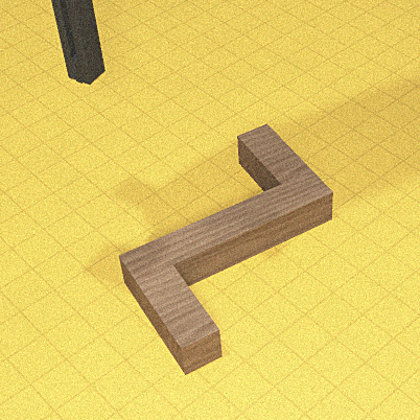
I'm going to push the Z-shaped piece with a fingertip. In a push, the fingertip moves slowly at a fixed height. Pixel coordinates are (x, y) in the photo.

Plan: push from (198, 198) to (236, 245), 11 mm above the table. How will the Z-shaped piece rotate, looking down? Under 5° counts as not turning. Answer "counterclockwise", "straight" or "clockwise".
straight
